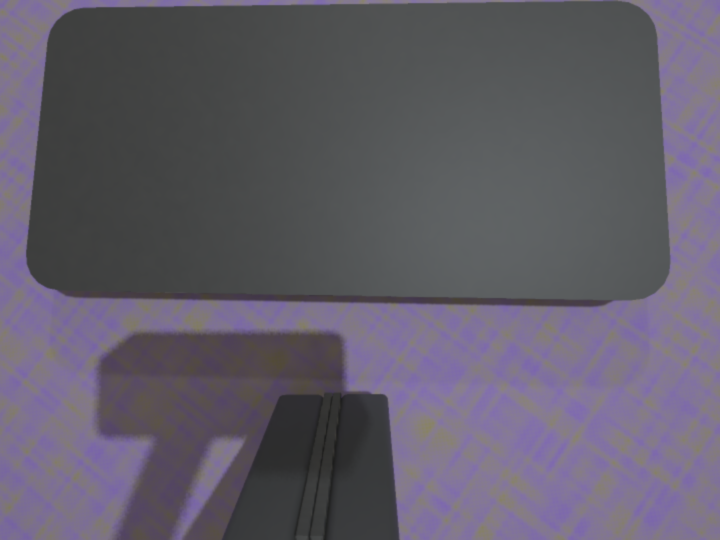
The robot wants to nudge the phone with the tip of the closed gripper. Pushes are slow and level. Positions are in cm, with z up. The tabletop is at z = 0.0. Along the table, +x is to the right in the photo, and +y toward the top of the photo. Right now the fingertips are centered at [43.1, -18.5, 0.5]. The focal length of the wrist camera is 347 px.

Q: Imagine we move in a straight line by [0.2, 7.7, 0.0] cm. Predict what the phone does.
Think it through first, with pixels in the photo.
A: The push goes from [335, 431] to [342, 136].
In the photo, it goes mostly up.
The center of mass is at [341, 152].
The push's line passes through the center of mass.
Pushing up, through the center of mass, slides it with almost no turn.
Answer: It slides along with almost no turn.

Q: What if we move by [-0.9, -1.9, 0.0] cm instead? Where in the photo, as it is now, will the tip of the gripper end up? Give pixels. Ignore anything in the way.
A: [299, 509]

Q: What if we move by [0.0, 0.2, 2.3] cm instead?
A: [322, 466]

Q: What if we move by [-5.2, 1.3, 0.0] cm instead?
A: [135, 377]
